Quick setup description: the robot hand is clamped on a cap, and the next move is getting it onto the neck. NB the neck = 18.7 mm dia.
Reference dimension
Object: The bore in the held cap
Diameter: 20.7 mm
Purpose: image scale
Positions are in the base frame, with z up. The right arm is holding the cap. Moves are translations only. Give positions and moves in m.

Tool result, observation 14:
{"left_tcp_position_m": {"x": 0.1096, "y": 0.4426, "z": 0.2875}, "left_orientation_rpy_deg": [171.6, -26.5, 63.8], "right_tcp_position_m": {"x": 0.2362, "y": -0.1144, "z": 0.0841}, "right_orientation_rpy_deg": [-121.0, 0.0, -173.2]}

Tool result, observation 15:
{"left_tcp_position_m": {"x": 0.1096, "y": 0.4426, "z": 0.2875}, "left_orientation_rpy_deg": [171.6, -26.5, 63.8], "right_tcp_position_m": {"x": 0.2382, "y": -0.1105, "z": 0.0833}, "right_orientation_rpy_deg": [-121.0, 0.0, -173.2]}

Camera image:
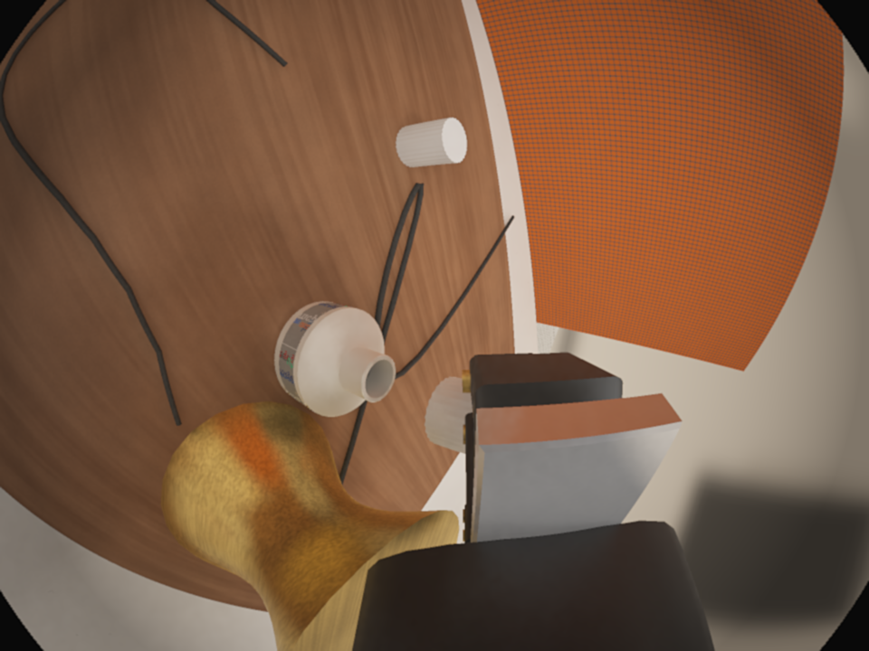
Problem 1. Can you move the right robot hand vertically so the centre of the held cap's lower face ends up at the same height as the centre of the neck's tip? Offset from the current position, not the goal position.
{"x": 0.0000, "y": 0.0000, "z": -0.0269}

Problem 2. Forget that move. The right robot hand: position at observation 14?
{"x": 0.2362, "y": -0.1144, "z": 0.0841}

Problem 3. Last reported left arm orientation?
[171.6, -26.5, 63.8]

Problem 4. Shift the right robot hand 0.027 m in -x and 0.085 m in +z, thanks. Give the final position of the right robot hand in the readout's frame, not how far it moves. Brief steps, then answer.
Now at {"x": 0.2382, "y": -0.1105, "z": 0.0833}
Move by {"x": -0.0270, "y": 0.0000, "z": 0.0850}
x: 0.2382 - 0.0270 = 0.2112
y: -0.1105 + 0.0000 = -0.1105
z: 0.0833 + 0.0850 = 0.1683
Final answer: {"x": 0.2112, "y": -0.1105, "z": 0.1683}
